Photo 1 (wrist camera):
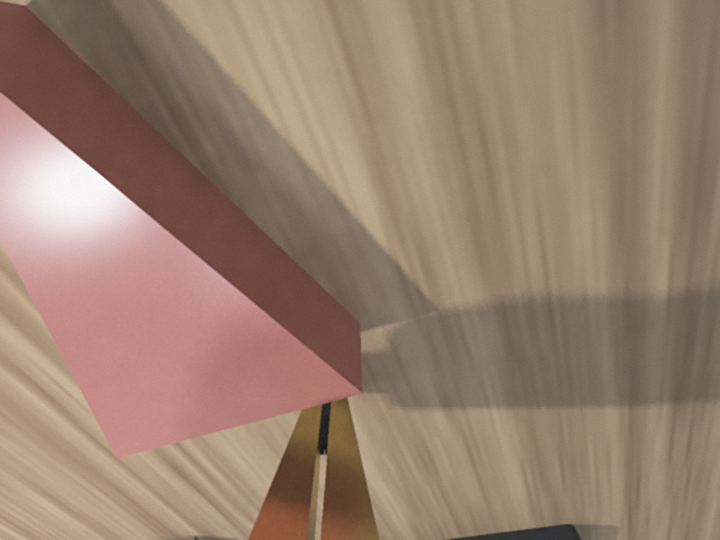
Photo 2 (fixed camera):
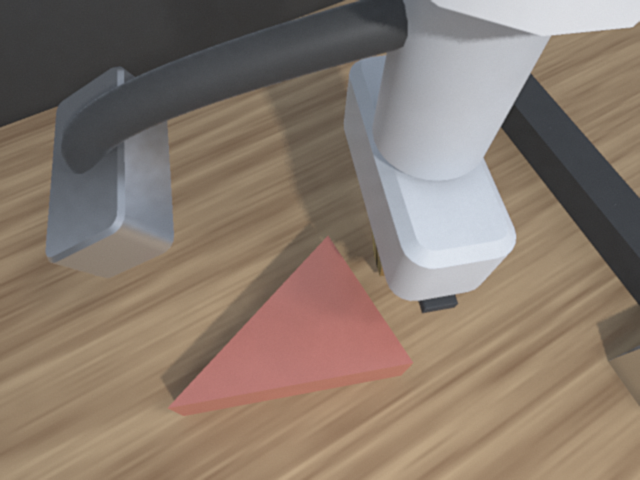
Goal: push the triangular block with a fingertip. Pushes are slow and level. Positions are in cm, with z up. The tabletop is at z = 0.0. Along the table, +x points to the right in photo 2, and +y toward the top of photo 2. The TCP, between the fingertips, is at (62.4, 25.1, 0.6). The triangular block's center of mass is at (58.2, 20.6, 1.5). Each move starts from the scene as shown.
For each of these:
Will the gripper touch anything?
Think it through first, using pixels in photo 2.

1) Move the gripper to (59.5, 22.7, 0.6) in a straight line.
Path of the gripper's tip: (381, 264) to (330, 304)
Height above the table: 0.6 cm to 0.6 cm
After 1.6 cm, a finger hits the triangular block at (359, 284).
Answer: Yes.

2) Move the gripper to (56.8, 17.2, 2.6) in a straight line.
Path of the gripper's tip: (381, 264) to (274, 404)
Height above the table: 0.6 cm to 2.6 cm
After 1.8 cm, a finger hits the triangular block at (363, 291).
Answer: Yes.
